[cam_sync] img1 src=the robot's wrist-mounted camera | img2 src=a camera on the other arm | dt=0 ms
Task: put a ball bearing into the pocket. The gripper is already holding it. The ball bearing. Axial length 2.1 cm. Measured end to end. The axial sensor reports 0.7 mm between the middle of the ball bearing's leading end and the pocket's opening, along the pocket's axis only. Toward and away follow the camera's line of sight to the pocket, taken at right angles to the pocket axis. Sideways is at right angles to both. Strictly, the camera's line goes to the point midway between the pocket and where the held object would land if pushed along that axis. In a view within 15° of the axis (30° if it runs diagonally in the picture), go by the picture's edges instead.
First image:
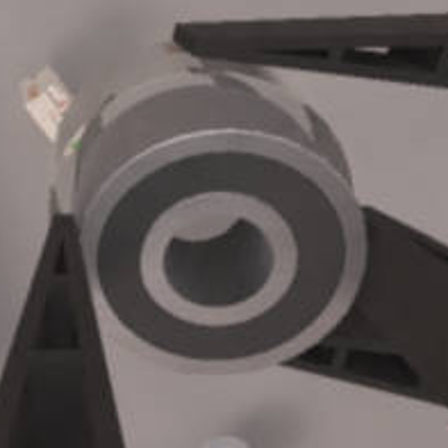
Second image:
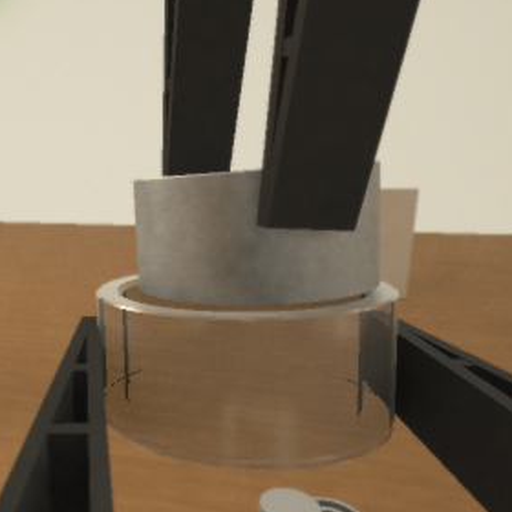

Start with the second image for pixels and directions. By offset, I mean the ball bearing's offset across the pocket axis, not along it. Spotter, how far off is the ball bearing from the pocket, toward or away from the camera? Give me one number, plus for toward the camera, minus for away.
-1.6 mm
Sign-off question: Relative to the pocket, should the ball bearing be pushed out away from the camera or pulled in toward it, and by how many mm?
In toward the camera, 1.6 mm
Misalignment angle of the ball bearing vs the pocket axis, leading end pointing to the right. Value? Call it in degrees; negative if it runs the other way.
1
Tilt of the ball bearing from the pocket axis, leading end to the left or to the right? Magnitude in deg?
1 degree right
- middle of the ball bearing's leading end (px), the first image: (196, 200)
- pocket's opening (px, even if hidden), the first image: (196, 215)
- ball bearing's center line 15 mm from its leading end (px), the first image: (211, 242)
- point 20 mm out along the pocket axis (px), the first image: (216, 272)
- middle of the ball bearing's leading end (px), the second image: (252, 281)
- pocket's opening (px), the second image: (236, 286)
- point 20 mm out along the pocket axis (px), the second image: (235, 180)
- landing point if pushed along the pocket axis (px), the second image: (252, 284)
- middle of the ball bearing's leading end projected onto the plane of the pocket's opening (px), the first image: (196, 198)
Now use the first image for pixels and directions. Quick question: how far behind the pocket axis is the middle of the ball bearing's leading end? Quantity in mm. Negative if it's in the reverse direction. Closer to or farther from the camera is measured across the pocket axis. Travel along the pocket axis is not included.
-3.1
